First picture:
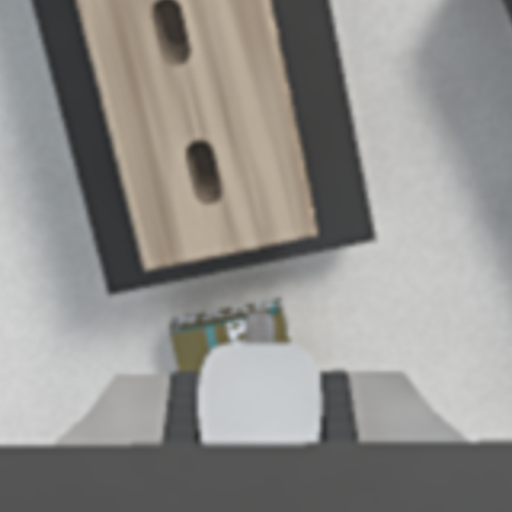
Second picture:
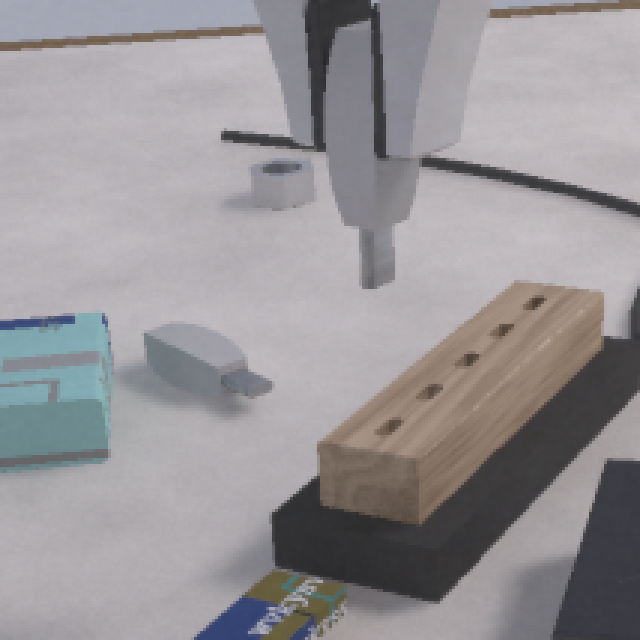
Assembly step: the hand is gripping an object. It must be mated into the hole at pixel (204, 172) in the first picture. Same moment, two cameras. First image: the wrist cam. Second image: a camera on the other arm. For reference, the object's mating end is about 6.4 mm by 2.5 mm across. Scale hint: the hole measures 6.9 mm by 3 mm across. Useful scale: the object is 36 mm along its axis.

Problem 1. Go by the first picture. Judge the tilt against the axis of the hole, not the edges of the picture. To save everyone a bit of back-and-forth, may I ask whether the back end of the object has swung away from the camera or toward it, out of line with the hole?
Toward

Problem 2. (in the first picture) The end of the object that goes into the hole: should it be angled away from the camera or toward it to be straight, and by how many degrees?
Toward the camera, 1.9°

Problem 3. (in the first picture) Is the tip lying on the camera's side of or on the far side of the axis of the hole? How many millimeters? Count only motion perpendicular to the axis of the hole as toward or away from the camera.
7.1 mm to the far side

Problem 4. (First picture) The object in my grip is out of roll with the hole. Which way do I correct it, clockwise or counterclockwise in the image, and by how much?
Counterclockwise, by 11.3°.

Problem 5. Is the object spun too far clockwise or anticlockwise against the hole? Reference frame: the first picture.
clockwise
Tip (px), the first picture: [259, 345]
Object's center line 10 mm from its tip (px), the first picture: [259, 389]
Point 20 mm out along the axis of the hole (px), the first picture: [202, 240]
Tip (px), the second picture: [377, 283]
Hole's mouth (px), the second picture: [388, 426]
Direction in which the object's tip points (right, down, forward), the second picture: [0.06, 0.85, 0.52]
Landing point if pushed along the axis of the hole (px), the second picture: [384, 450]
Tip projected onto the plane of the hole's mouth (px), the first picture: [254, 239]

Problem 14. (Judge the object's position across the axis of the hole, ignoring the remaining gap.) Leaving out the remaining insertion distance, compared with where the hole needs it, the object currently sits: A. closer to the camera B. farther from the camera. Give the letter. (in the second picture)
A

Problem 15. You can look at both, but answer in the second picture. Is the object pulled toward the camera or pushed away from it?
pulled
